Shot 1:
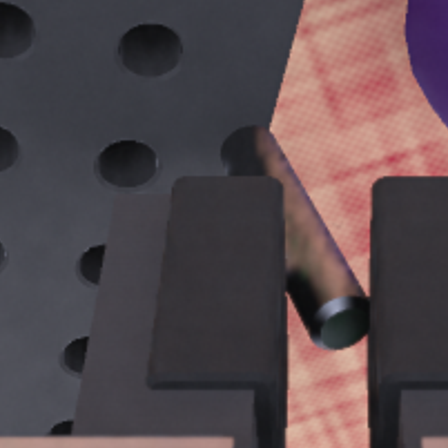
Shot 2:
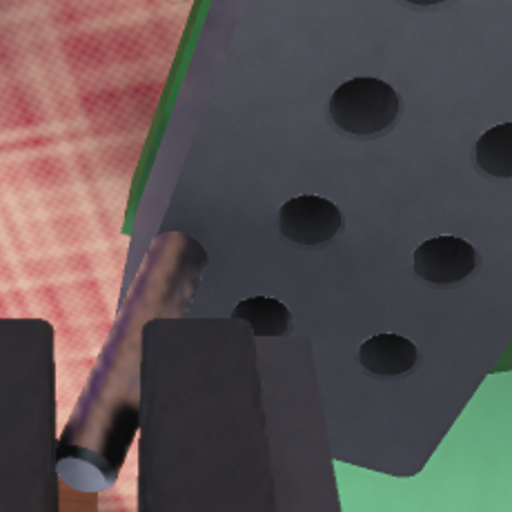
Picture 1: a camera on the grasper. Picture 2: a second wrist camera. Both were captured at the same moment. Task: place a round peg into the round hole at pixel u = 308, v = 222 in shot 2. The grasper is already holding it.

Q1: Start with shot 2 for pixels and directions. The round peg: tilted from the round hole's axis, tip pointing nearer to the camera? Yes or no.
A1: yes
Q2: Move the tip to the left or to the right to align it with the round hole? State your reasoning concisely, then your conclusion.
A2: Tip at x=181, y=249, round hole at x=308, y=222
Gap along the axis ≈ 2.5 mm
Pushed straight in, it lands at x=183, y=235
Its miss has a component of 123.5 px to the left
Scale that way ≈ 9.24 px/mm
Offset = 123.5 / 9.24 = 13.4 mm
Final answer: right
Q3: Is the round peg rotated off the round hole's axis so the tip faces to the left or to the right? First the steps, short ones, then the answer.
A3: Tip at x=181, y=249
30 mm back along its center line: x=88, y=458
If it were straight, that would be at x=149, y=458
The difference has a component of 62.4 px to the left
At about 10.72 px/mm, that's 62.4 / 10.72 = 5.8 mm
Its rear end leans asin(5.8 / 30) = 11° that way, so its tip points to the right
Final answer: right
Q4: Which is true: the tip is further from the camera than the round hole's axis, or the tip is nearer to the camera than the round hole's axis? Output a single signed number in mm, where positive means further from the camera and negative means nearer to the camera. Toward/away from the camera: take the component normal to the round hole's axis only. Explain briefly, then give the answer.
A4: Shot 2: tip at x=181, y=249, round hole at x=308, y=222
Shot 1: tip at x=246, y=146, round hole at x=127, y=166
Let g be the gap along the axis, d the offset away from shot 2's camera, and s the offset to the right in shot 2
s ≈ -13.4 mm
In shot 2 it looks 3.3 mm out along the axis: 0.63 g + 0.78 d + 0.06 s = 3.3
In shot 1 it looks -1.7 mm out along the axis: 0.61 g - 0.79 d + 0.05 s = -1.7
Solving: g = 2.5 mm, d = 3.2 mm
Final answer: +3.2
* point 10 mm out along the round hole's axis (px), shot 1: x=130, y=223
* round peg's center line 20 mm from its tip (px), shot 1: x=303, y=252
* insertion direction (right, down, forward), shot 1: [-0.14, -0.61, 0.78]
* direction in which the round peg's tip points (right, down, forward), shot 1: [-0.33, -0.54, 0.77]
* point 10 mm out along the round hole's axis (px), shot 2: x=305, y=284
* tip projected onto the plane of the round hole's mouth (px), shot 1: x=244, y=133
